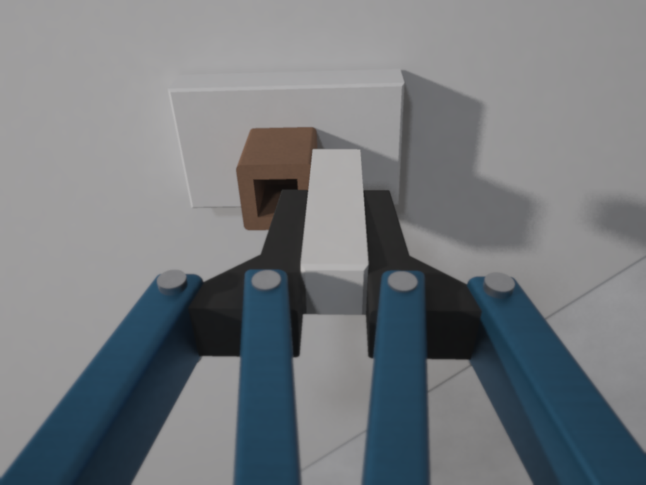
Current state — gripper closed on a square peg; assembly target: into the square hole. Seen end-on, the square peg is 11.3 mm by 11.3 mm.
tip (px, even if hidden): (336, 169)
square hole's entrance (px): (277, 198)
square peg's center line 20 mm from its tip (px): (335, 211)
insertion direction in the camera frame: [0.03, -0.56, 0.83]
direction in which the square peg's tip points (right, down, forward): [0.03, -0.56, 0.83]
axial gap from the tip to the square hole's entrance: 8.0 mm
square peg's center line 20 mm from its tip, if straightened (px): (335, 211)
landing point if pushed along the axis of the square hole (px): (336, 155)
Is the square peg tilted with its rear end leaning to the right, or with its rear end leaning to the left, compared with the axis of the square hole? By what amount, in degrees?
0 degrees
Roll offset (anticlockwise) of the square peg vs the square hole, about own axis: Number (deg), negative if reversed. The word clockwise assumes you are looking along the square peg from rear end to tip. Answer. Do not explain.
-1
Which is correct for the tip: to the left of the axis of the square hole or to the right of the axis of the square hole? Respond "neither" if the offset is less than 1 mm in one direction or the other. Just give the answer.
right
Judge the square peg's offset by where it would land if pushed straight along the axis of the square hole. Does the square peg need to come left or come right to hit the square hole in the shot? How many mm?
Left, 14.4 mm
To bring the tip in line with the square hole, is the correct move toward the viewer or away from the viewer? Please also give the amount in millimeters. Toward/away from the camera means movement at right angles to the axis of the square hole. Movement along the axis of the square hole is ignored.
away, 14.8 mm
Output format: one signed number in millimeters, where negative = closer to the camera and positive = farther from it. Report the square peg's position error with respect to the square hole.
-14.8
